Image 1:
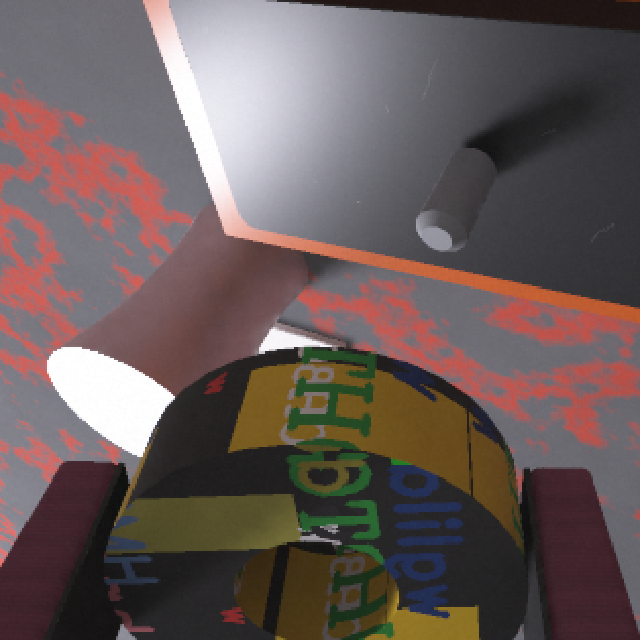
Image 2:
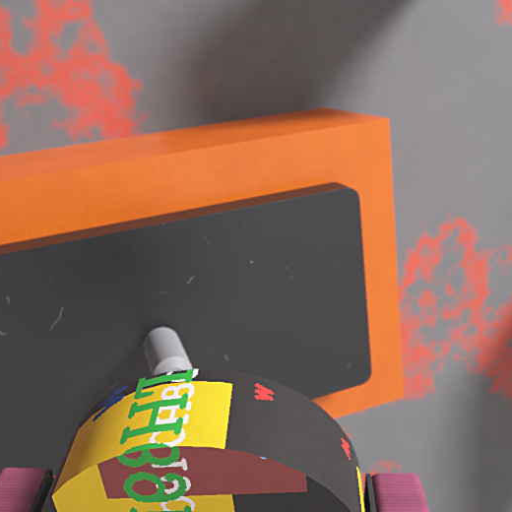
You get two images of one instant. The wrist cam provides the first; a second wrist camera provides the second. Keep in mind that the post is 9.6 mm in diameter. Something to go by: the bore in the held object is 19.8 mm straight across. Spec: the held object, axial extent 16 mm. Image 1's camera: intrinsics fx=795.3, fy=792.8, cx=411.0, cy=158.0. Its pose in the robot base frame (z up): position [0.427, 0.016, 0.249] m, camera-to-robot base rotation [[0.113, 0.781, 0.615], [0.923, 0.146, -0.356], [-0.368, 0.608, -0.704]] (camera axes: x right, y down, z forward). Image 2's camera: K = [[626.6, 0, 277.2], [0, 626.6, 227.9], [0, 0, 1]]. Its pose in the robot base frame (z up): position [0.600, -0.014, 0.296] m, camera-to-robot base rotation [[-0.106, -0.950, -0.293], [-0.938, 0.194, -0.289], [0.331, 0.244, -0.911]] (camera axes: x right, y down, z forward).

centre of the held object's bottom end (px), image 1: (331, 487)
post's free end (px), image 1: (437, 238)
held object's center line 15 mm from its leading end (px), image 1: (317, 591)
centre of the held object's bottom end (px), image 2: (213, 481)
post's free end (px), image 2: (174, 378)
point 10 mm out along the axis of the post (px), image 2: (182, 398)
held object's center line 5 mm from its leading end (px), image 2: (210, 506)
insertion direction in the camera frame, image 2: [-0.33, -0.24, 0.91]
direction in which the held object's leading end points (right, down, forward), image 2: [0.02, -0.47, 0.88]
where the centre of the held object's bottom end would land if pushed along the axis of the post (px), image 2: (168, 364)
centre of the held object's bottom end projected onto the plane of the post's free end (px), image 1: (444, 255)
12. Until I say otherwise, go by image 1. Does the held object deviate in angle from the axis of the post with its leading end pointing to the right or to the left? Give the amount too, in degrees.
left, 15.2 degrees
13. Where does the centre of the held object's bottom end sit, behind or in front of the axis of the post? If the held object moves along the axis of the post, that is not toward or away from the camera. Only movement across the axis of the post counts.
behind
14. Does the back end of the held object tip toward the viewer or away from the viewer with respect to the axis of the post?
toward
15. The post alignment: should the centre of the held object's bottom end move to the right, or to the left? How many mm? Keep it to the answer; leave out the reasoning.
left, 2.5 mm
